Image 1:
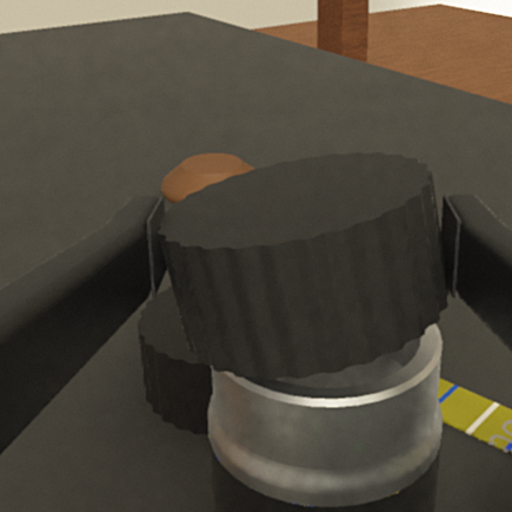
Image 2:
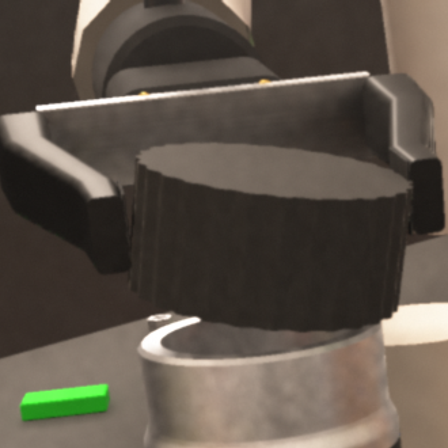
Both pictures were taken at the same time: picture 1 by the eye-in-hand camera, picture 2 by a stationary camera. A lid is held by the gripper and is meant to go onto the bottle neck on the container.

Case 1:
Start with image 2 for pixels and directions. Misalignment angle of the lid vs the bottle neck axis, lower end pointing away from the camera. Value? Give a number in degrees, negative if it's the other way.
4
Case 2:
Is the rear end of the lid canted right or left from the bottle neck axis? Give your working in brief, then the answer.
Lower end at (264, 292)
20 mm back along its center line: (272, 203)
If it were straight, that would be at (254, 202)
The difference has a component of 18.2 px right
At about 4.63 px/mm, that's 18.2 / 4.63 = 3.9 mm
Its rear end leans asin(3.9 / 20) = 11° that way, so its lower end points left
So: right
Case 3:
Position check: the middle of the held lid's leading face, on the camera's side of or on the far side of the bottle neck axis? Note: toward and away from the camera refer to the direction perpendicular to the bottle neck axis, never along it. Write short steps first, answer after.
Image 2: lower end at (264, 292), bottle neck at (260, 329)
Image 1: lower end at (315, 308), bottle neck at (325, 330)
Let g be the gap along the axis, d the offset away from image 2's camera, and s the offset to the right in image 2
s ≈ 1.9 mm
In image 2 it looks 8.0 mm out along the axis: 0.98 g + 0.21 d = 8.0
In image 1 it looks 4.8 mm out along the axis: 0.85 g - 0.53 d + 0.05 s = 4.8
Solving: g = 7.5 mm, d = 3.1 mm
So: far side
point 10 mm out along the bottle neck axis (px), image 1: (325, 293)
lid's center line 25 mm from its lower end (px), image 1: (294, 204)
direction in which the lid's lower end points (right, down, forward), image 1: [0.20, 0.93, 0.32]
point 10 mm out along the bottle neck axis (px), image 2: (254, 285)
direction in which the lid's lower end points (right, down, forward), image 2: [-0.11, 0.94, 0.32]
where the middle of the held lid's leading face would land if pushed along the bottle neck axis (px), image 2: (268, 326)
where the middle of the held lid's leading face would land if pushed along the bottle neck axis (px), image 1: (315, 337)
